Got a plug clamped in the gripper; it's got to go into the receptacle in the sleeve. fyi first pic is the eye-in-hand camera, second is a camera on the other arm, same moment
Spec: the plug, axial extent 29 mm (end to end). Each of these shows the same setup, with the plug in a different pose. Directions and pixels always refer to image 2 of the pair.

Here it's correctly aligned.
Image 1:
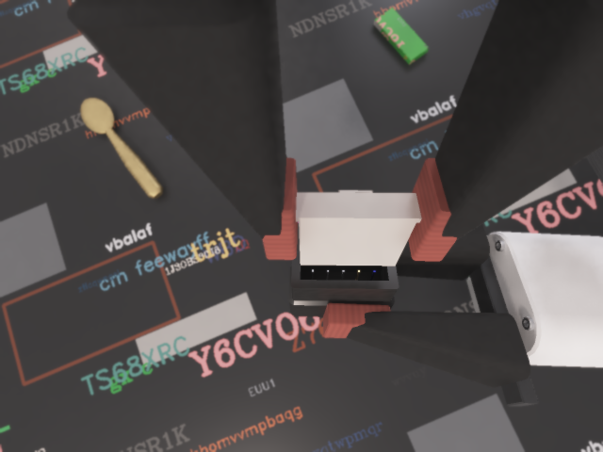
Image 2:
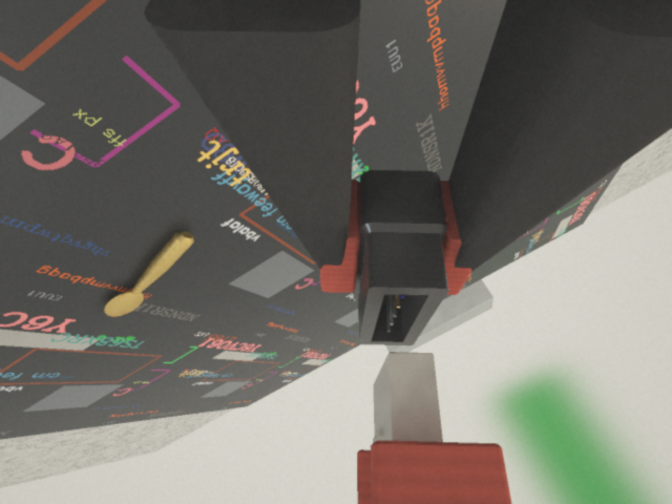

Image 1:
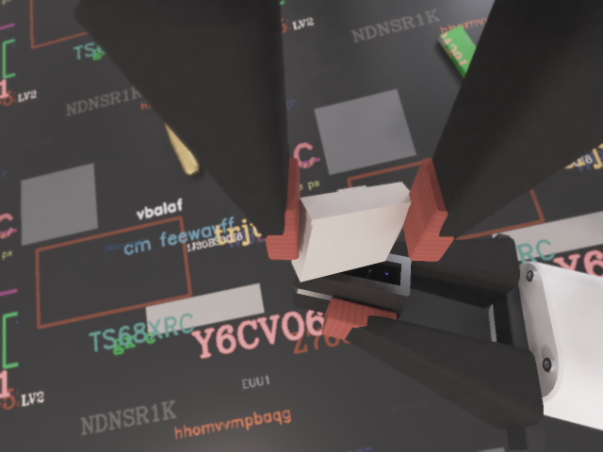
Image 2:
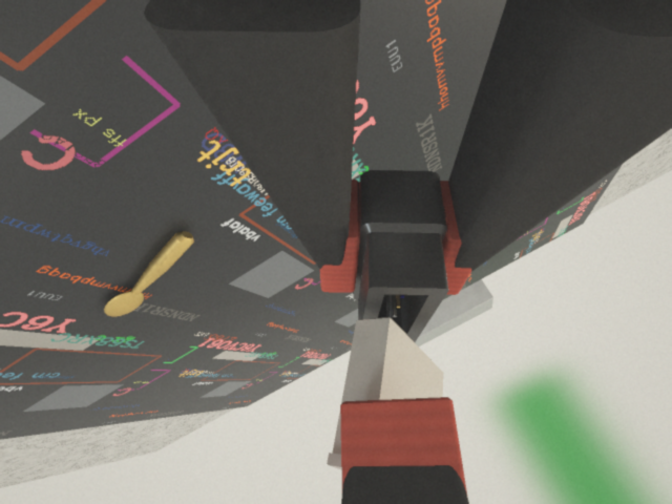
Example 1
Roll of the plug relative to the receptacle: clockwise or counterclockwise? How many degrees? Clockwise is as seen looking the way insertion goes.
counterclockwise, 33°
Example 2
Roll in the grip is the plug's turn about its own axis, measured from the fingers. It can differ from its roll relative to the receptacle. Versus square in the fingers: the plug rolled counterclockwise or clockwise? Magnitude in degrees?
counterclockwise, 22°
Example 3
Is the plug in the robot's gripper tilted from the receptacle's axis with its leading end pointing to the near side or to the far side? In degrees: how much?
far side, 6°
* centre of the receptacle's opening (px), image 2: [395, 322]

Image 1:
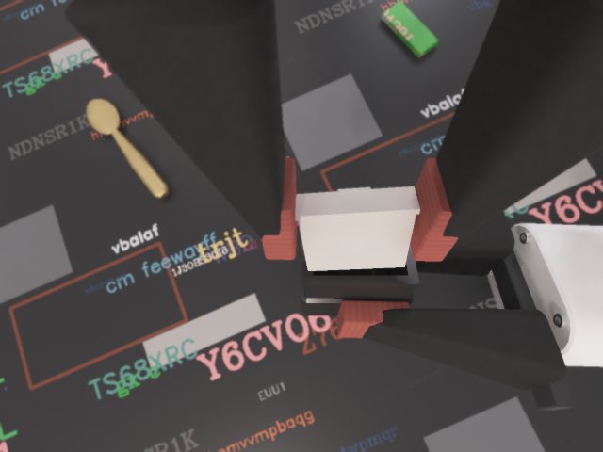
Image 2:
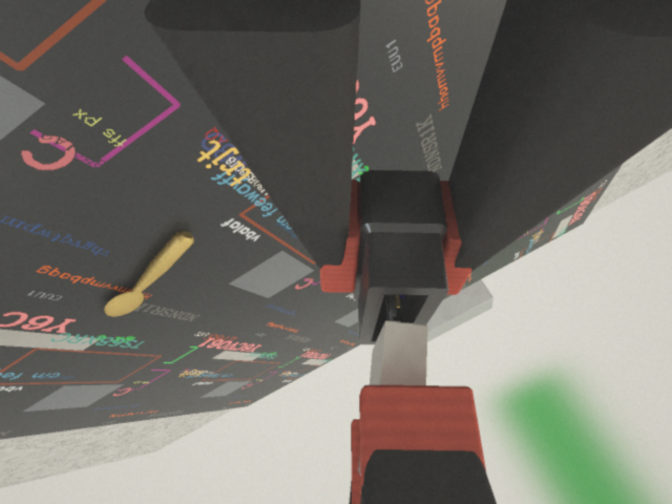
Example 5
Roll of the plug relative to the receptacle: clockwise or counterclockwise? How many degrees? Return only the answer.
0°
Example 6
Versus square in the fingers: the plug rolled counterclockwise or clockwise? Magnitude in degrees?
0°
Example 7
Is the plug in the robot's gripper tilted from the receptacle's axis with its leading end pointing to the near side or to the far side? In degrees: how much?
near side, 4°
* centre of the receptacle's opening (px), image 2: [395, 322]

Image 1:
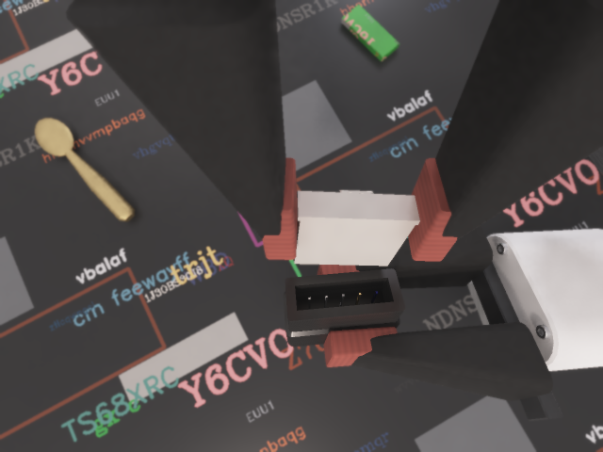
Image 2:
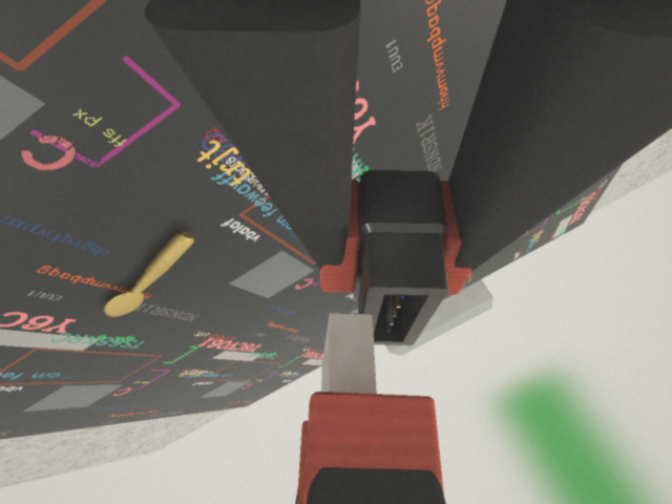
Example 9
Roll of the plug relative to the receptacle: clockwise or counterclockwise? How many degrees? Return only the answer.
clockwise, 4°
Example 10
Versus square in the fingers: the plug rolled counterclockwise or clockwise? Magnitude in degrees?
counterclockwise, 2°
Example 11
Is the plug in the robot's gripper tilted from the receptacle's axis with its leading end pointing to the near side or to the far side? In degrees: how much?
far side, 5°
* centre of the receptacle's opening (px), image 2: [395, 322]

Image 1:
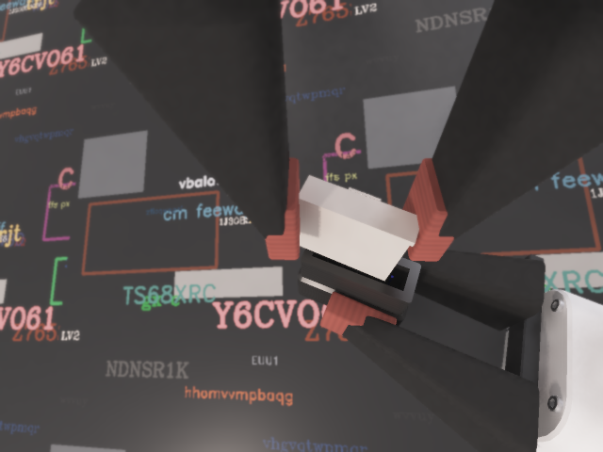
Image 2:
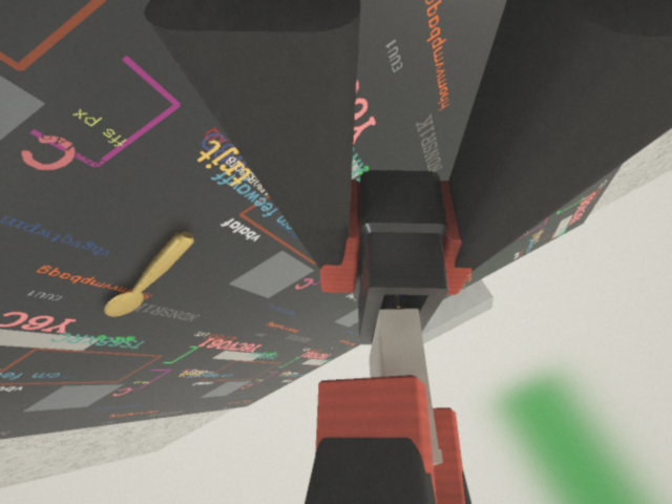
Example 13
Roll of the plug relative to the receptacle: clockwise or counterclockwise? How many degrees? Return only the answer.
0°
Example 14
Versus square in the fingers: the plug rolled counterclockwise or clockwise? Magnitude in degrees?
clockwise, 23°
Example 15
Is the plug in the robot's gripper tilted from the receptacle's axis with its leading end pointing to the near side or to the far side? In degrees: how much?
far side, 4°
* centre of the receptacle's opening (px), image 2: [395, 322]
